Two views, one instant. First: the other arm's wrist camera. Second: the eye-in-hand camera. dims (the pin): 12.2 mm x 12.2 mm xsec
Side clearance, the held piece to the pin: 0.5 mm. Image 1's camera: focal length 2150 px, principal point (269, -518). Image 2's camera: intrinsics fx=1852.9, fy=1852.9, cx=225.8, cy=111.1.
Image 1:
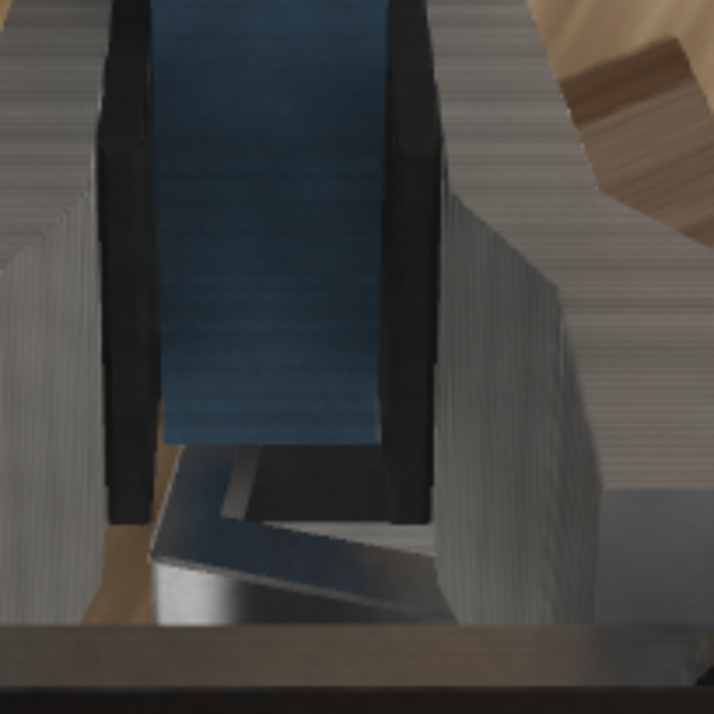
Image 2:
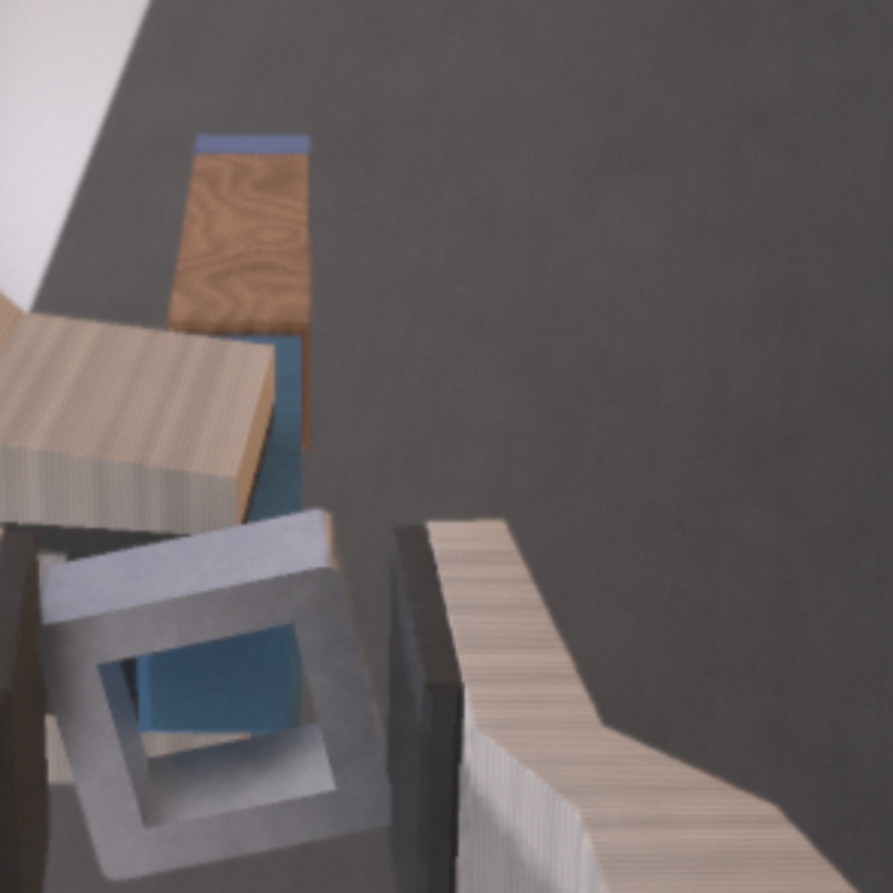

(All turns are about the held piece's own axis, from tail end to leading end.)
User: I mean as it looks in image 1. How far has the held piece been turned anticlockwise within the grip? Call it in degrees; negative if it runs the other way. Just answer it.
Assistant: -12
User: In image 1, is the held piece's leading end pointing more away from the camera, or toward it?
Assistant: Toward
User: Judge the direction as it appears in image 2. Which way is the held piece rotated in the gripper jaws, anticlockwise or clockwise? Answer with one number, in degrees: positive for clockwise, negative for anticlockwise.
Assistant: -12
